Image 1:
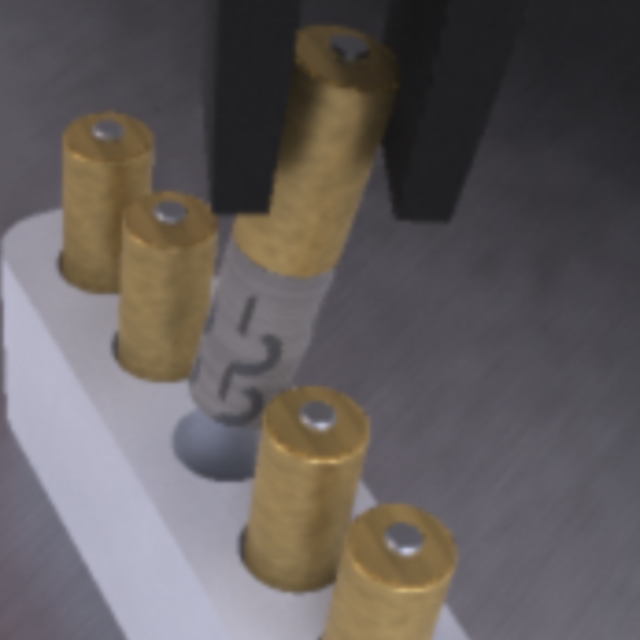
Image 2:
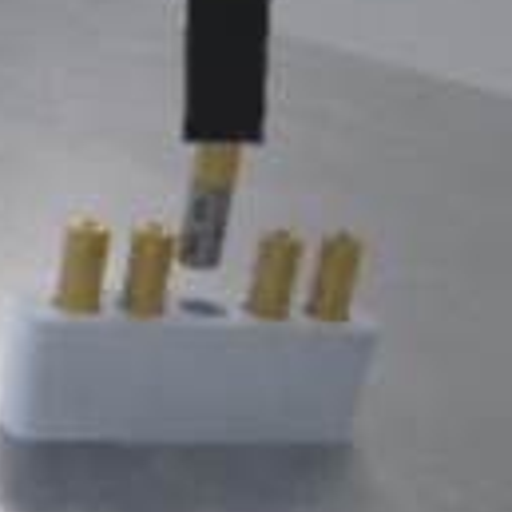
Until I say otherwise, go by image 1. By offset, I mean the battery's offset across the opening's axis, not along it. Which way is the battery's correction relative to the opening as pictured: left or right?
Left
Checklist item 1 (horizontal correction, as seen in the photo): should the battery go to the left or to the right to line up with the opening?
Left
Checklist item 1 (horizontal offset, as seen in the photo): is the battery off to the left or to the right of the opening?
Right
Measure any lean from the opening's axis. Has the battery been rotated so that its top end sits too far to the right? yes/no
yes
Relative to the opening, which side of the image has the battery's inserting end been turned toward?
Left
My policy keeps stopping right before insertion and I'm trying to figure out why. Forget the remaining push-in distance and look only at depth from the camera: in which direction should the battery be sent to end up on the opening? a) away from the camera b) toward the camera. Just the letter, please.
a
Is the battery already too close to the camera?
Yes
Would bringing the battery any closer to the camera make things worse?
Yes
